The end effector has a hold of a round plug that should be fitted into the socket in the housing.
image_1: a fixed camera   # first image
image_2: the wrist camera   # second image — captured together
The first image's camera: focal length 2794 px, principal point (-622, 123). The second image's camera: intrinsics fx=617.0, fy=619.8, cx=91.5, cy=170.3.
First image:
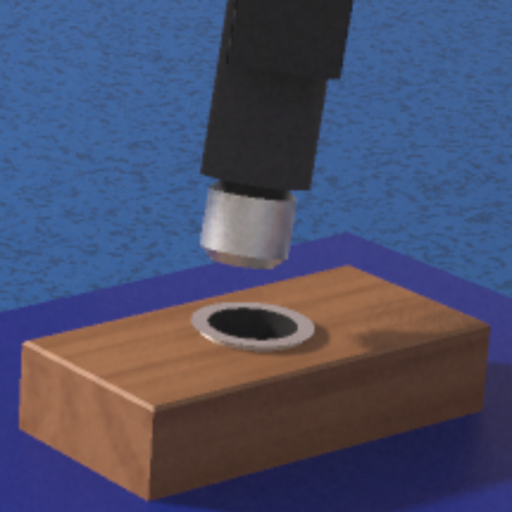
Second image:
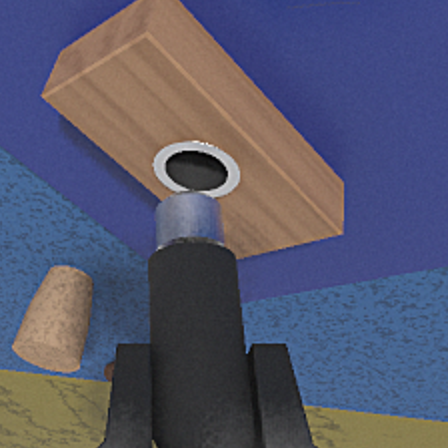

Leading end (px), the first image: (241, 263)
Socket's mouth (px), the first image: (252, 323)
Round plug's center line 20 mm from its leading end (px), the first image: (260, 145)
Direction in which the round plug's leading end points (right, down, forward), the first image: [-0.12, 0.99, 0.11]
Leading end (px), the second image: (187, 202)
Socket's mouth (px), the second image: (195, 171)
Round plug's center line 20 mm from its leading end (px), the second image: (193, 289)
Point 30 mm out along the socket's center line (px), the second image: (172, 285)
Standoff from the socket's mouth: 10.7 mm
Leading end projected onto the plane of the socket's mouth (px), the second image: (195, 164)
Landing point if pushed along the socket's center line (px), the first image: (237, 323)

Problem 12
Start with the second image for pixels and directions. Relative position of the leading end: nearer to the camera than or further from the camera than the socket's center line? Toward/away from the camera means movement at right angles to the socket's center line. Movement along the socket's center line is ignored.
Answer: Nearer

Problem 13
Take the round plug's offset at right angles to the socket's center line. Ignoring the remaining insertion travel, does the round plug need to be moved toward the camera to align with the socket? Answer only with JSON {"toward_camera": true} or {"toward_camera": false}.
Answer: {"toward_camera": false}

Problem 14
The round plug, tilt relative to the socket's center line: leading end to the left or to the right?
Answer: Left

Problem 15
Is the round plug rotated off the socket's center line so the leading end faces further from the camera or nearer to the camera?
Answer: Nearer

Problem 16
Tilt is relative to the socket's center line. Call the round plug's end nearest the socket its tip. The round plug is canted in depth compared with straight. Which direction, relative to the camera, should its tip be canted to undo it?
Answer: Away from the camera

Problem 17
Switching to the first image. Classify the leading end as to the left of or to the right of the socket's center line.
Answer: Left

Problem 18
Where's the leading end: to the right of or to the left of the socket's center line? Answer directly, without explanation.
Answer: Left
